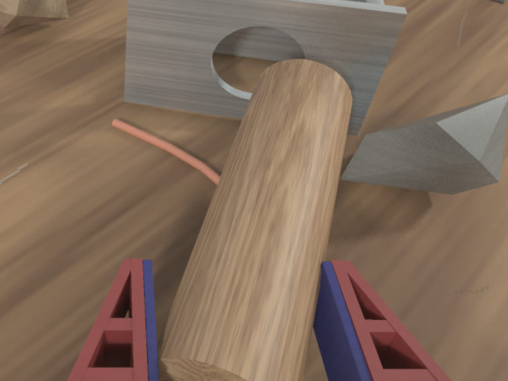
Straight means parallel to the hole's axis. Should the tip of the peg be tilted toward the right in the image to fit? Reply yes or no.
no
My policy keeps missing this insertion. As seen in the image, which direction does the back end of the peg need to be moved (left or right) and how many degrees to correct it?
Right, 12 degrees
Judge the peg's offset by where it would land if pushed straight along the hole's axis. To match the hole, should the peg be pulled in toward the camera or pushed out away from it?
Pulled in
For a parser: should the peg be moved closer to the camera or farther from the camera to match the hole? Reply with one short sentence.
It should be moved closer to the camera.
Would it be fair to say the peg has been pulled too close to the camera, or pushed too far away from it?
pushed
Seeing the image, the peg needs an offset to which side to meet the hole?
The left
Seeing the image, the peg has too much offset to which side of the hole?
The right
